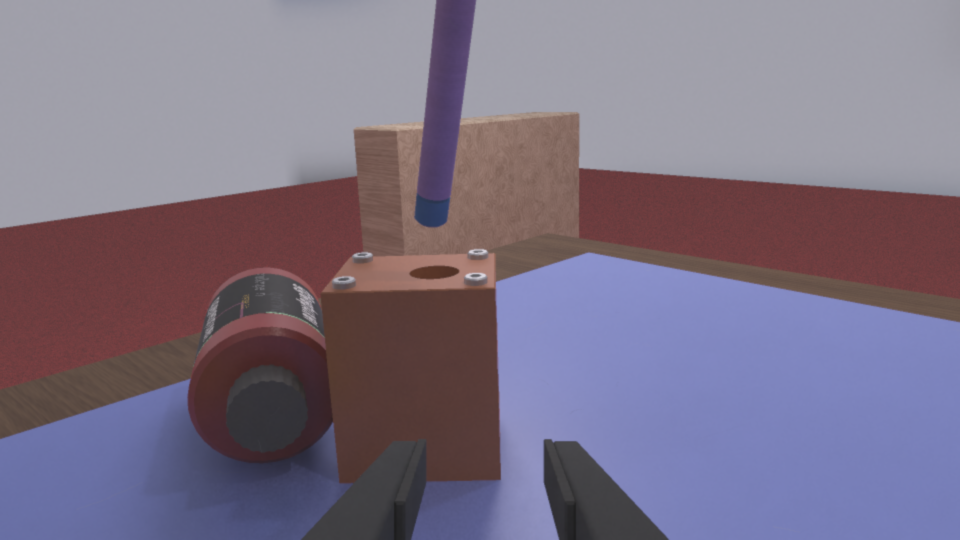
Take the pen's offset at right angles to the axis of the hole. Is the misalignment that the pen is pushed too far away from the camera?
No
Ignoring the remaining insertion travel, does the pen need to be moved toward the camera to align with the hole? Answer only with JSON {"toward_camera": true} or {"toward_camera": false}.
{"toward_camera": false}
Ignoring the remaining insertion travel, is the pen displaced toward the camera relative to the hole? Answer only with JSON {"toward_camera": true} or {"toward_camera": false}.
{"toward_camera": true}
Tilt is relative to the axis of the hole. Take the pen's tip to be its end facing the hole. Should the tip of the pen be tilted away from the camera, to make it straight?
No
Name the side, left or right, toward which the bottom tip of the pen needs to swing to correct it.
right
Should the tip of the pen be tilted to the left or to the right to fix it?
The tip should be tilted to the right.
